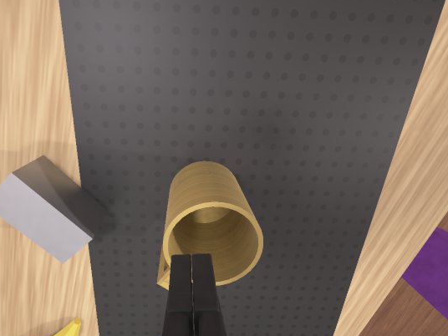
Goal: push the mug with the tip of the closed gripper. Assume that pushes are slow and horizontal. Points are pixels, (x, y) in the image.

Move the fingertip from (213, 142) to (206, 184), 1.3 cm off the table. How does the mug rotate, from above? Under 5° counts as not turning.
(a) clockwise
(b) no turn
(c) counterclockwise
b
